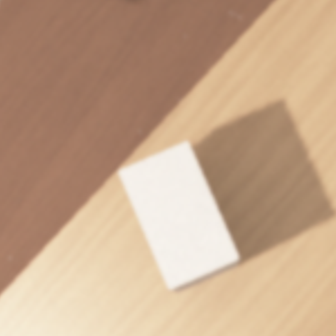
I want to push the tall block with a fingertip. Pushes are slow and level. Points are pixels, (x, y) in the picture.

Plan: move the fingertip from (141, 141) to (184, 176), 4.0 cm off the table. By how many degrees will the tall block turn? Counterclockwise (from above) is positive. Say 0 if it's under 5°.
-23
